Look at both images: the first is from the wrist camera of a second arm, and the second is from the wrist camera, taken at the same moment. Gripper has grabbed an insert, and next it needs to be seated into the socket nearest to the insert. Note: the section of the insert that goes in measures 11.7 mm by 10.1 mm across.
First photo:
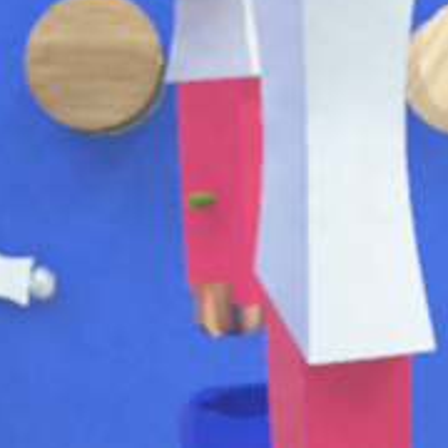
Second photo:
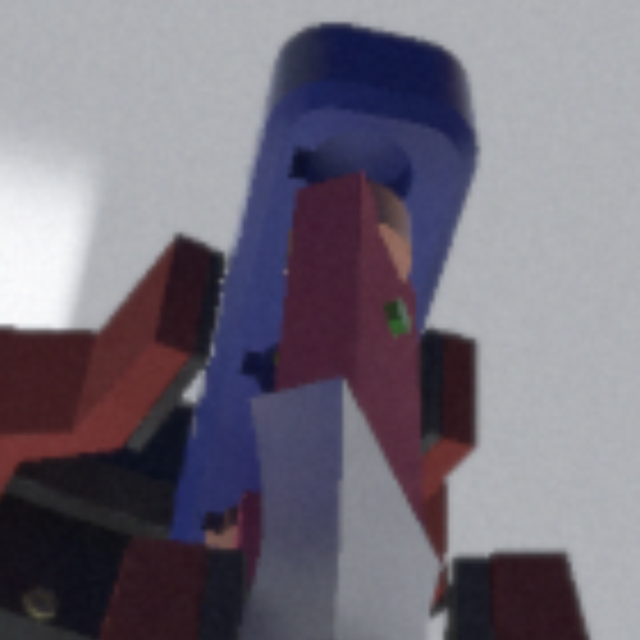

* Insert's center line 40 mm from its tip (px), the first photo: (223, 67)

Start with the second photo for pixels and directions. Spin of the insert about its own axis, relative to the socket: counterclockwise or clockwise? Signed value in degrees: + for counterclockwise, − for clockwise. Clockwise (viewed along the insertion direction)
+33

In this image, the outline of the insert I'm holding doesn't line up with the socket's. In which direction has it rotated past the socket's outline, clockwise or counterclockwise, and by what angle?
Counterclockwise, 33°.
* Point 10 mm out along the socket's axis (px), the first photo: (243, 342)
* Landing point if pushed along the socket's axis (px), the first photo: (240, 395)
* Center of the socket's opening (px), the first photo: (247, 402)
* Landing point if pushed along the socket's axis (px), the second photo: (359, 150)
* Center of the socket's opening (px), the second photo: (359, 175)

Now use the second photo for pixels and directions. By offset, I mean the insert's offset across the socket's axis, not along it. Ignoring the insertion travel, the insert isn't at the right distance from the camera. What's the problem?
It's too close to the camera.
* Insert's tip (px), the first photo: (236, 327)

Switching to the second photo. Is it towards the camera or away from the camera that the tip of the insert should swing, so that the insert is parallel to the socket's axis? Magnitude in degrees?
0°

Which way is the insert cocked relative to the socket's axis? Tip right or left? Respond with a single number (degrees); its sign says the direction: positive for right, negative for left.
0
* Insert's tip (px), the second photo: (358, 211)
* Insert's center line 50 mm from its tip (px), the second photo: (347, 603)
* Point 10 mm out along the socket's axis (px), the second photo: (358, 228)
